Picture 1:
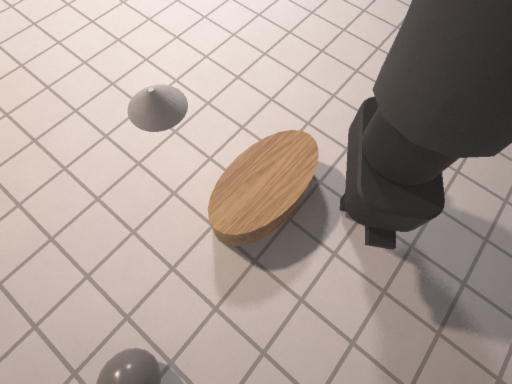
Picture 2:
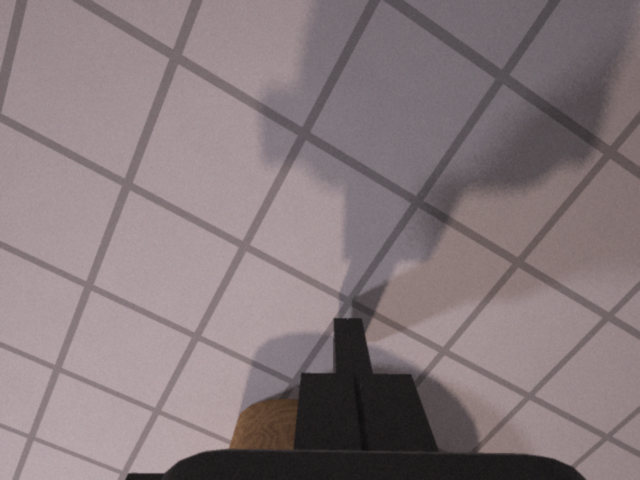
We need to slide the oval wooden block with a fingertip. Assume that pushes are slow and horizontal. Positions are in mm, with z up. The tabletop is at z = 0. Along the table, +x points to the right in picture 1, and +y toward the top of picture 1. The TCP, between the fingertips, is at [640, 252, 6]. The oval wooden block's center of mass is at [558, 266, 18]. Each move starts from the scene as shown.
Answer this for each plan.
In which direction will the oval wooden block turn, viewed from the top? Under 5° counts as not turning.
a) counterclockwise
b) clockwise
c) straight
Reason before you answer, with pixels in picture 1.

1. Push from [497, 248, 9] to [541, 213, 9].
Center of mass: [264, 187]
Path: [197, 209] to [245, 247]
Looking along the push, its line passes 52 mm right of the center of mass.
Pushing on the right turns it counterclockwise.
Answer: a

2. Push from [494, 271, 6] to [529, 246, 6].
Center of mass: [264, 187]
Path: [197, 187] to [232, 211]
Looking along the push, its line passes 34 mm right of the center of mass.
Pushing on the right turns it counterclockwise.
Answer: a

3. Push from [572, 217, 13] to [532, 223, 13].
Center of mass: [264, 187]
Path: [281, 241] to [235, 234]
Looking along the push, its line passes 47 mm left of the center of mass.
Pushing on the left turns it clockwise.
Answer: b

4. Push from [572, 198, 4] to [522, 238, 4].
Center of mass: [264, 187]
Path: [281, 265] to [224, 221]
Looking along the push, its line passes 45 mm left of the center of mass.
Pushing on the left turns it clockwise.
Answer: b

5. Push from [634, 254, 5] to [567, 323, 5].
Center of mass: [264, 187]
Path: [343, 205] to [272, 142]
Looking along the push, its line passes 46 mm right of the center of mass.
Pushing on the right turns it counterclockwise.
Answer: a
